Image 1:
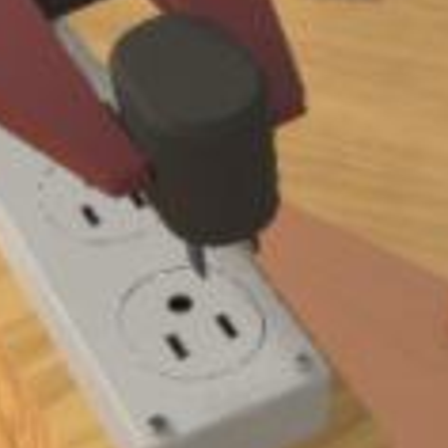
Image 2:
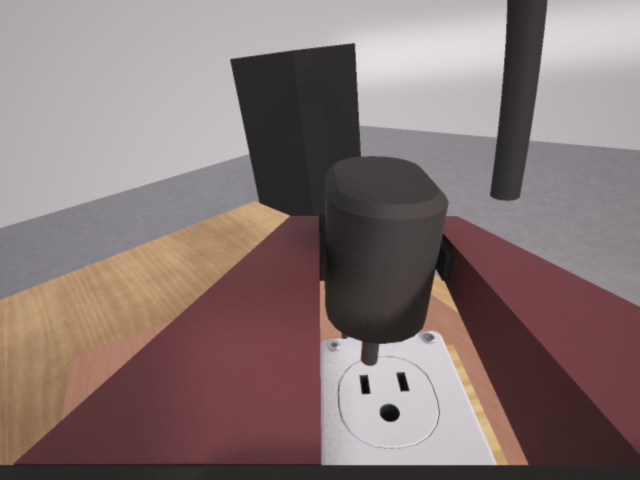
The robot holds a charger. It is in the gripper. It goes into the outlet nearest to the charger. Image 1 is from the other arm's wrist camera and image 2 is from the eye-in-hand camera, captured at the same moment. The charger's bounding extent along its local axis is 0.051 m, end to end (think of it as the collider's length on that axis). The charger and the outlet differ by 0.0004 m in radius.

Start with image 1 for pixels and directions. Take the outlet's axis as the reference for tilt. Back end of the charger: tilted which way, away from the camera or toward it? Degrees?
Toward the camera, 3°
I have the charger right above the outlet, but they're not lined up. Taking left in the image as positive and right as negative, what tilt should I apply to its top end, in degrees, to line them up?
-6°
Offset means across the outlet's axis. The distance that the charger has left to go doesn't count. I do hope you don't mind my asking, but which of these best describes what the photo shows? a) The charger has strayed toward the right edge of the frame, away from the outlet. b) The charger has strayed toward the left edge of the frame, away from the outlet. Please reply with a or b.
a
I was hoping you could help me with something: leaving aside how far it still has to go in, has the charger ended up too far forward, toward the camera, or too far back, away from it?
back
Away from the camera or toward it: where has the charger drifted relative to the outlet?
Away from it
